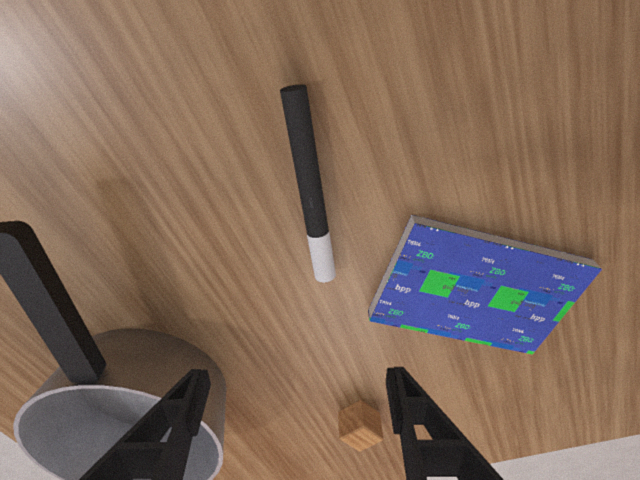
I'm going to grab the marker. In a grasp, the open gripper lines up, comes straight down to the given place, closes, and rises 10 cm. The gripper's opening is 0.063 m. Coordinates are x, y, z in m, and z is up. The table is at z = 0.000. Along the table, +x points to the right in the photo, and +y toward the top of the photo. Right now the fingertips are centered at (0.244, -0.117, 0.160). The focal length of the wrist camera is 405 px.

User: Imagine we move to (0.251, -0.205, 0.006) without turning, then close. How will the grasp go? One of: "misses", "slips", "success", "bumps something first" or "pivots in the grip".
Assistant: misses
